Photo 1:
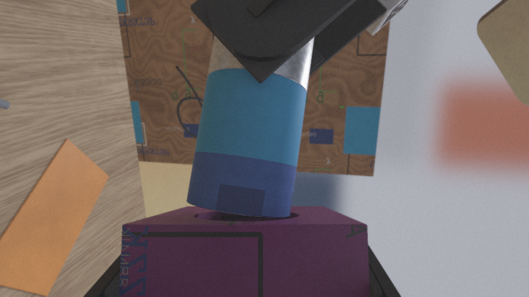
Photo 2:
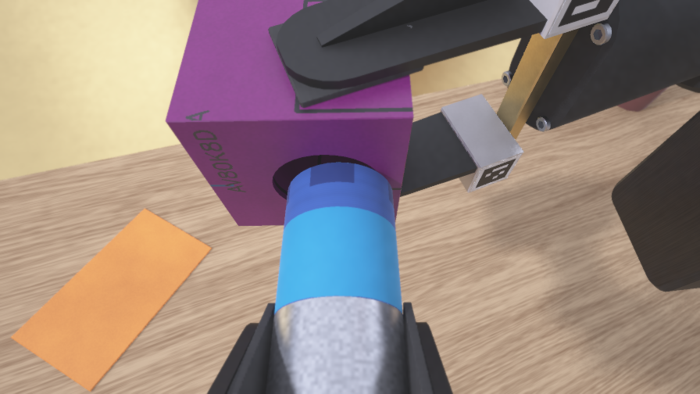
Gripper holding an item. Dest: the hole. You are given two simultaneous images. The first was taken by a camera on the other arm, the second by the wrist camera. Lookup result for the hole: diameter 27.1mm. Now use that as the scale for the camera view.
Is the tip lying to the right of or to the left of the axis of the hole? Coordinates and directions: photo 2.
Right

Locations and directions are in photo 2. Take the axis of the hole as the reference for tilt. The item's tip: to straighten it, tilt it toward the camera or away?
Toward, by 8°.

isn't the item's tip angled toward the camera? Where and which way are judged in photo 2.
no

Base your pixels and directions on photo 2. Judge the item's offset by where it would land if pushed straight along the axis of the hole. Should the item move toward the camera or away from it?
toward

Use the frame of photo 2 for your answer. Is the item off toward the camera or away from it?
away
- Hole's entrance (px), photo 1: [247, 214]
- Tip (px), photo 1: [238, 208]
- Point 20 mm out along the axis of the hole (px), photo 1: [247, 139]
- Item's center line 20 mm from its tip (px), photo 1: [250, 131]
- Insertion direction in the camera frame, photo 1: [0.00, 0.99, -0.10]
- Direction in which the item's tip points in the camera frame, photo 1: [-0.14, 0.99, -0.09]
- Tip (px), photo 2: [340, 195]
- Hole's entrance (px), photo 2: [327, 185]
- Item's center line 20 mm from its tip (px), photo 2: [339, 269]
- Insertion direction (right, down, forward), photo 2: [-0.01, -0.89, 0.46]
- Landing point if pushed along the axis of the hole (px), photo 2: [340, 189]
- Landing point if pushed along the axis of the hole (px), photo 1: [238, 215]

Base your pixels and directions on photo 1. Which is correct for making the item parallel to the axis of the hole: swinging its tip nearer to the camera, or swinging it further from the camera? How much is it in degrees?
1 deg nearer

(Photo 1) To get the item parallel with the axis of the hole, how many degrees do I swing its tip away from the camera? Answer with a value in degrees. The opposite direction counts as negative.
-1

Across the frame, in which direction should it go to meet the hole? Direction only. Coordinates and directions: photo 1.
right

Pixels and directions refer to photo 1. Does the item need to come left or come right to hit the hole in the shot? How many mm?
Right, 2.1 mm
